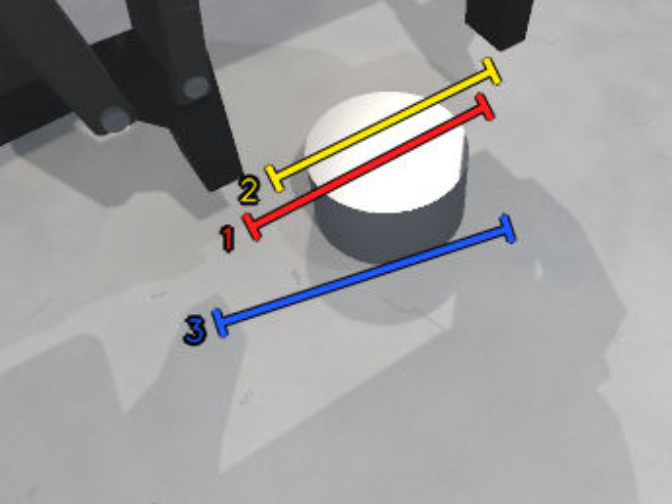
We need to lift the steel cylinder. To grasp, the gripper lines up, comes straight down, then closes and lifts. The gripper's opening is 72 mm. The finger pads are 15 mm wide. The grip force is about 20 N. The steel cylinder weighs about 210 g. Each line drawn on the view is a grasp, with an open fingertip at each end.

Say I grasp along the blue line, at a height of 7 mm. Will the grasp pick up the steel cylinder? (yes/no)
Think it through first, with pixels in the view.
Open fingertips: (219, 323) and (507, 228)
Way in: clear.
The fingers overlap it by 15 mm from their tips.
They only catch its edge, so the first finger pushes it aside.
Answer: no
